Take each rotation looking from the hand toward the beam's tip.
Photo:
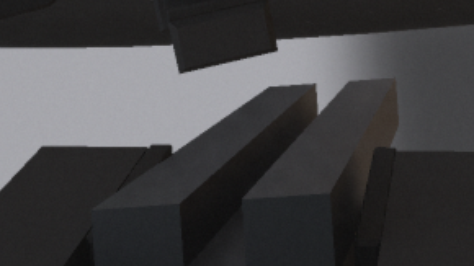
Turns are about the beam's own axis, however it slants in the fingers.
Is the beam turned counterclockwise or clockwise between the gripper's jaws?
Counterclockwise
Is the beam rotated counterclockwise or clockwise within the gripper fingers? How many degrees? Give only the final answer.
5° counterclockwise
